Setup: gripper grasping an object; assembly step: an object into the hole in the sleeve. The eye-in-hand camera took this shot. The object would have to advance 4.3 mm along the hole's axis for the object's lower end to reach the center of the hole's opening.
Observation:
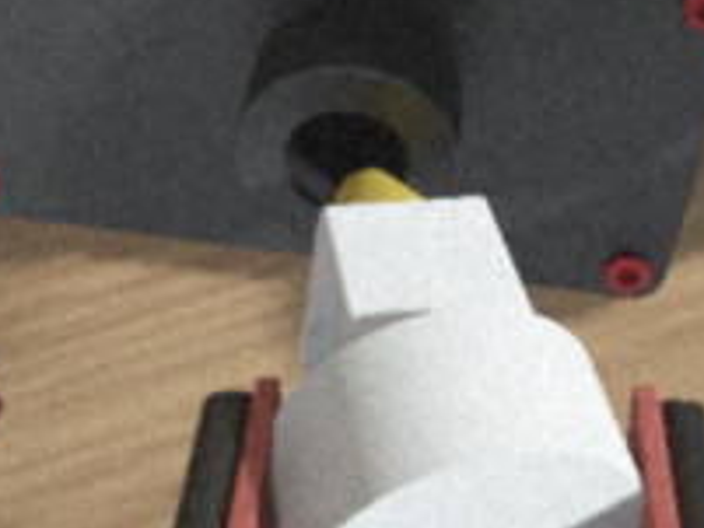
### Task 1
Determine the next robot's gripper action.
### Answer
Swing the object's back end 16 degrees left and 4 degrees to the near side, pivoting on its leading end. Shift the object 2.5 mm left. Then slide it straight in.
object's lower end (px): (365, 189)
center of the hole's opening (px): (346, 163)
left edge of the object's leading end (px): (339, 191)
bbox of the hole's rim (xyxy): [282, 112, 409, 213]
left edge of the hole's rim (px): (283, 156)
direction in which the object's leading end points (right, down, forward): [-0.26, -0.58, 0.77]
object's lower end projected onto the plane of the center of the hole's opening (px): (368, 165)
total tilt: 17 degrees
